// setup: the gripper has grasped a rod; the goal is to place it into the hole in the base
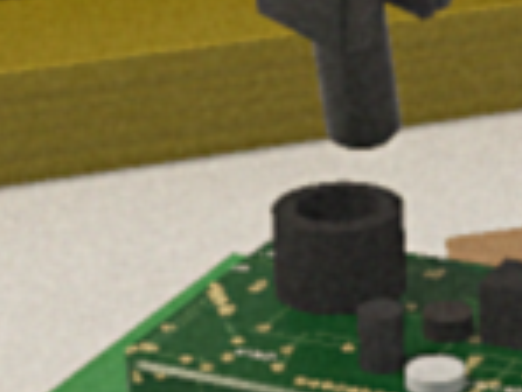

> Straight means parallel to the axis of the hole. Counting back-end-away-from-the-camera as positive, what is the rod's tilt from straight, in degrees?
-8 degrees

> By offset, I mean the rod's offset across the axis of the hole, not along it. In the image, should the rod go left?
Yes

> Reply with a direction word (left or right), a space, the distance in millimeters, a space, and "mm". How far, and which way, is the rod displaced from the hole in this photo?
right 4 mm

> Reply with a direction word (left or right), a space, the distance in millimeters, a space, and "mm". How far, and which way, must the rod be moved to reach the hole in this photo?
left 4 mm

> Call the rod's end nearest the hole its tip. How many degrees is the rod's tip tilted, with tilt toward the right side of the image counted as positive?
6°
